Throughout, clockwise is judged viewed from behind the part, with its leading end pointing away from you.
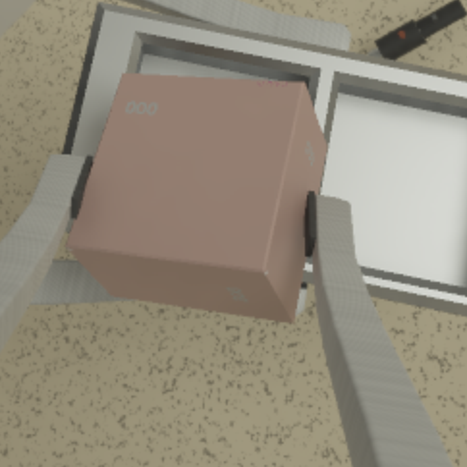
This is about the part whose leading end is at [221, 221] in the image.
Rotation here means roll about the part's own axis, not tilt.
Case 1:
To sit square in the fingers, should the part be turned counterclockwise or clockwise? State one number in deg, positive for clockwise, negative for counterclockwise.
-6
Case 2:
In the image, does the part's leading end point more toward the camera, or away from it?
Away
